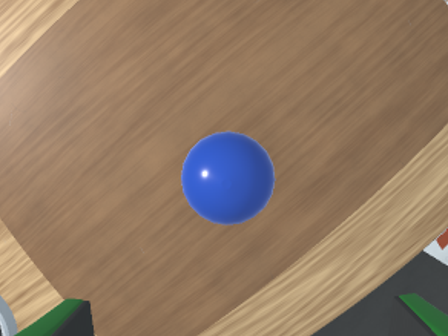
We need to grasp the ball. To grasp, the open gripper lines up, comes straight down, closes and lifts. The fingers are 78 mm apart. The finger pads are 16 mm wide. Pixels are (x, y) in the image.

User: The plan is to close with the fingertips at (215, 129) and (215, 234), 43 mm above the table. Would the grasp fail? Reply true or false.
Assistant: false
